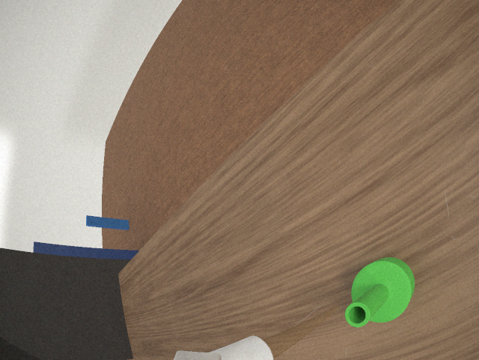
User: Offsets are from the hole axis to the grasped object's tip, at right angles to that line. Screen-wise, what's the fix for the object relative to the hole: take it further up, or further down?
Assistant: Take it further down on the screen.
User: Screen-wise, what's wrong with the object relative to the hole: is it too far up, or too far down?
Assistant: It's too far up on the screen.
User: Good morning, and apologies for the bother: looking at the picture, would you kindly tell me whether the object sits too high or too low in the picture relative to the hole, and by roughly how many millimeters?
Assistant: Too high, by 10.8 mm
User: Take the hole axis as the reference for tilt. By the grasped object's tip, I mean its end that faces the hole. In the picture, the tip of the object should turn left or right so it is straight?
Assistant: left
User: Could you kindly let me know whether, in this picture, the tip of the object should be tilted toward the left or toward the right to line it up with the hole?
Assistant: The tip should be tilted toward the left.
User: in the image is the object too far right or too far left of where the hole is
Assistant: too far left
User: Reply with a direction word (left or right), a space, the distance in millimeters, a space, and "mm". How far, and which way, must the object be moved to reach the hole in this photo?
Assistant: right 4.5 mm
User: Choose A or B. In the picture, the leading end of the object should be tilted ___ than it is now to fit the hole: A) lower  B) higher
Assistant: A
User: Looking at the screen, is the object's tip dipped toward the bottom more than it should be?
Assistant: No
